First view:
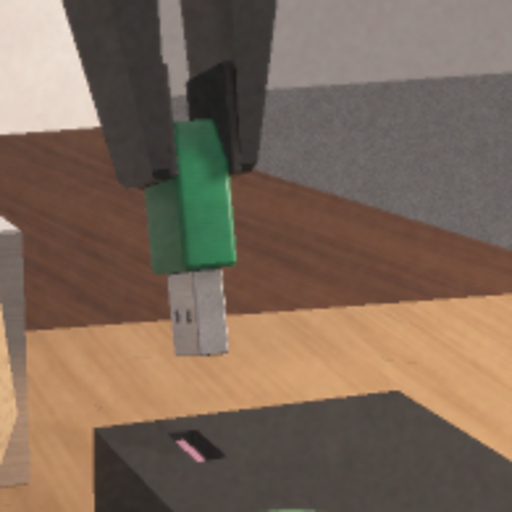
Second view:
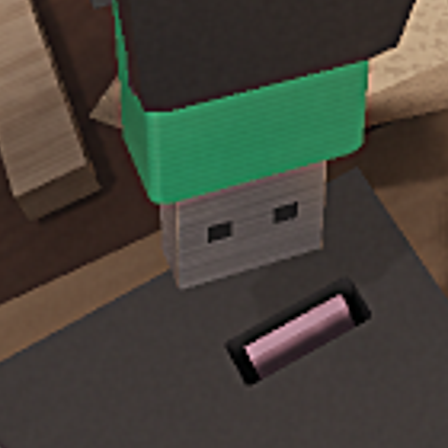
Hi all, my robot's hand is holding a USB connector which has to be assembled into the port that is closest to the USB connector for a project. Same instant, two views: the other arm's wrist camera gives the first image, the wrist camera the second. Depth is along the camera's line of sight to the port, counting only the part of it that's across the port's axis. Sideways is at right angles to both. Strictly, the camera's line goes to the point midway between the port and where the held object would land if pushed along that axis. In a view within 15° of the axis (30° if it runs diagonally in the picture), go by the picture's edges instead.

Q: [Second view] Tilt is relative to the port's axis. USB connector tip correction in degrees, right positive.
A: 16
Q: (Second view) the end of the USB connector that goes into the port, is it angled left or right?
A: left
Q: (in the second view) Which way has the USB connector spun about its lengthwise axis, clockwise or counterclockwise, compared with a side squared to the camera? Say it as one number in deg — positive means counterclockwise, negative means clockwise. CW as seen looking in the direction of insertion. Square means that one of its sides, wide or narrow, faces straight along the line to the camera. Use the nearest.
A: 21
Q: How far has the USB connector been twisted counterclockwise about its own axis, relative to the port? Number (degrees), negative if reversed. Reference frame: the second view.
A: -3
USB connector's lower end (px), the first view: x=201, y=354
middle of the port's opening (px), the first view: x=196, y=445
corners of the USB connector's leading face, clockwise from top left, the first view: x=174, y=356, x=203, y=353, x=229, y=353, x=199, y=356
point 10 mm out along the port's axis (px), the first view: x=197, y=381
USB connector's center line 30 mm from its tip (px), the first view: x=181, y=141
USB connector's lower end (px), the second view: x=241, y=249
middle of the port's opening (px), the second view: x=298, y=330
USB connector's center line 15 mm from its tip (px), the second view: x=242, y=114
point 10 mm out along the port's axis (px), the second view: x=271, y=269
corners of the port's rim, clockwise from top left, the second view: x=223, y=343, x=347, y=274, x=374, y=316, x=246, y=388
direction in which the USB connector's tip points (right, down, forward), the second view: [0.00, 0.78, 0.63]
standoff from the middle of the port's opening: 14 mm
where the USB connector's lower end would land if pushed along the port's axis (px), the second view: x=283, y=337
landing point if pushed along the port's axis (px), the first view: x=200, y=448
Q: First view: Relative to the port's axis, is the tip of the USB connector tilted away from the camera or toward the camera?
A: toward
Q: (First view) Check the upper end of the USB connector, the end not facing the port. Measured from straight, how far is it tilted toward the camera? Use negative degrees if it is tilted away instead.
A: -15°
